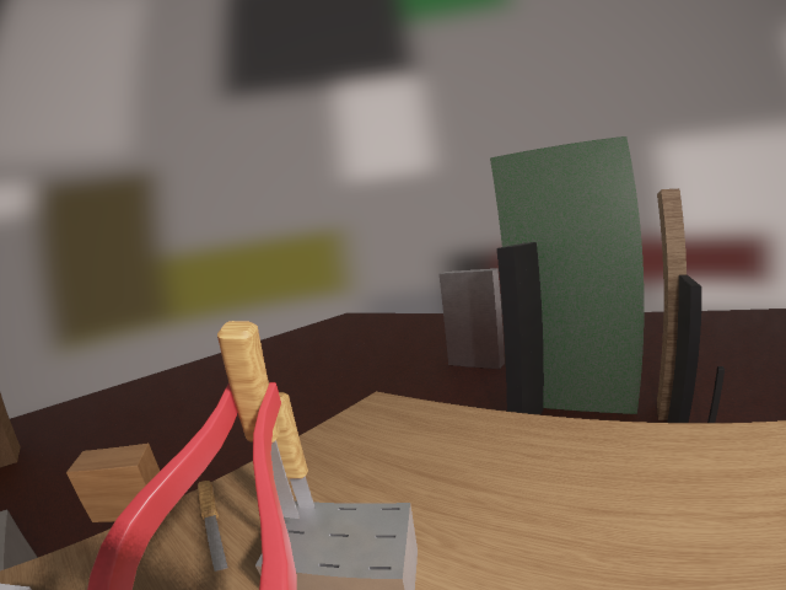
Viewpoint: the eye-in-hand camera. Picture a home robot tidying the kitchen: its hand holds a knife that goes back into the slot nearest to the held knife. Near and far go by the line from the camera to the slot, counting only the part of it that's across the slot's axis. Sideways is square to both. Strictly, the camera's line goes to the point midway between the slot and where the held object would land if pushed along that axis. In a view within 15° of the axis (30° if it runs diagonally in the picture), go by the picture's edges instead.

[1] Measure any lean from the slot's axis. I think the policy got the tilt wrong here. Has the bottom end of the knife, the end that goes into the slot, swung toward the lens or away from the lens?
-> away

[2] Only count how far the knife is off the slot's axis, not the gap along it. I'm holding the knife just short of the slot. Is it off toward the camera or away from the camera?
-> It's off toward the camera.

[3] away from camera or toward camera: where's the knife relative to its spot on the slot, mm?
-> toward camera, 5 mm
